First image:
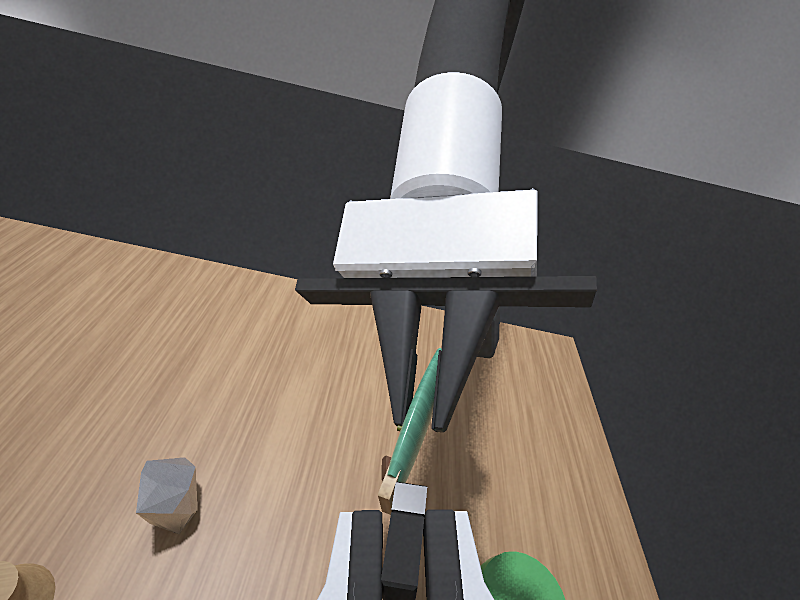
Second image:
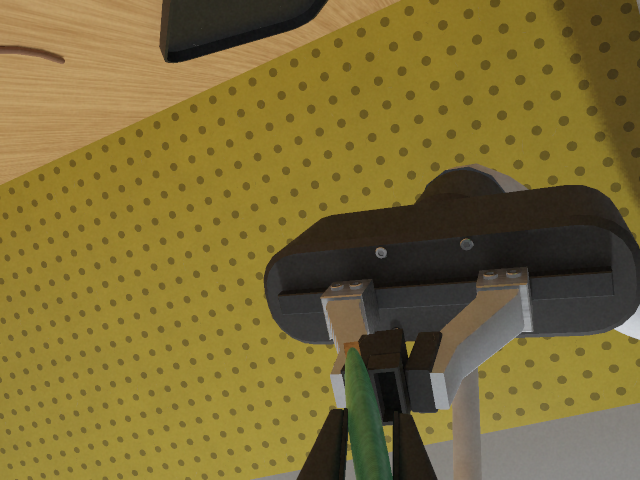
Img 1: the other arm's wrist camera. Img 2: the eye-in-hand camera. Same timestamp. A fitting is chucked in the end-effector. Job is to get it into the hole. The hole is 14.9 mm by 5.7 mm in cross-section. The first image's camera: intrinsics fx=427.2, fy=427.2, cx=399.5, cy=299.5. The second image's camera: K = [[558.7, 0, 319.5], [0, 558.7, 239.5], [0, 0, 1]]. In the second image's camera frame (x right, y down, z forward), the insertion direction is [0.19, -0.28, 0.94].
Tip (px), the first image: (385, 505)
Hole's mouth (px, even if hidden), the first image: (410, 496)
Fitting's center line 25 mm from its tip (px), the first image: (412, 434)
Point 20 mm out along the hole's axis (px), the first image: (418, 432)
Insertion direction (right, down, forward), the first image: [-0.14, 0.68, -0.72]
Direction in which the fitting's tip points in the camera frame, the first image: [-0.35, 0.66, -0.66]
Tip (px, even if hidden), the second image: (353, 363)
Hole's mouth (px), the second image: (388, 397)
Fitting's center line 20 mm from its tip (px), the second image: (360, 404)
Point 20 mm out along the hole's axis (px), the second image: (382, 443)
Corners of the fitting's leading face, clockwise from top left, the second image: (343, 343), (357, 341), (362, 383), (349, 384)
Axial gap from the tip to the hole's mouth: 0.5 mm
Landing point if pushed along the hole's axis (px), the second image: (353, 362)
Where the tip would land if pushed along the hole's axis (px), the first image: (385, 507)
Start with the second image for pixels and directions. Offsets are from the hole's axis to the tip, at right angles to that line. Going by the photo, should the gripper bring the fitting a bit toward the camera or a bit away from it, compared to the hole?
A bit away from the camera, 7.9 mm.
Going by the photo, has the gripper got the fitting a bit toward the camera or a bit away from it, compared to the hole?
A bit toward the camera, 7.9 mm.
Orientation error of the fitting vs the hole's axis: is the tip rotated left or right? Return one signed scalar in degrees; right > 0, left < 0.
-12
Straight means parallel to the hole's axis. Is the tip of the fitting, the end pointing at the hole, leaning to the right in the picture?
No
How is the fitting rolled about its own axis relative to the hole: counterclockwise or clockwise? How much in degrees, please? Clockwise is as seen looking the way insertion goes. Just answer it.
Clockwise, 5°
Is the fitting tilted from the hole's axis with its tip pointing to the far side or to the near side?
Far side
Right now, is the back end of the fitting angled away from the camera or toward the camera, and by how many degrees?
Toward the camera, 3 degrees
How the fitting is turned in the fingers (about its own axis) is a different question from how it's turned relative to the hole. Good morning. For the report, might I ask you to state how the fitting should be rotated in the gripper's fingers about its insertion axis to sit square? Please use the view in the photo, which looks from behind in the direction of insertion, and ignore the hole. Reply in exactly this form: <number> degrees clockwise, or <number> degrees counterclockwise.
8 degrees clockwise
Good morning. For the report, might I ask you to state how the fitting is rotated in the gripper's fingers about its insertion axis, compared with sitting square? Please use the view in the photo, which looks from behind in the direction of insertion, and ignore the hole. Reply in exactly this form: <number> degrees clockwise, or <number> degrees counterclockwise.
8 degrees counterclockwise
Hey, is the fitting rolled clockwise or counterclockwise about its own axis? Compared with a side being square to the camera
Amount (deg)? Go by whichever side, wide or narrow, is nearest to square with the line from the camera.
Clockwise, 3°
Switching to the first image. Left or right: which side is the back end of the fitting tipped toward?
Right
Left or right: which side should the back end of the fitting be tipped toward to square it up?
Left
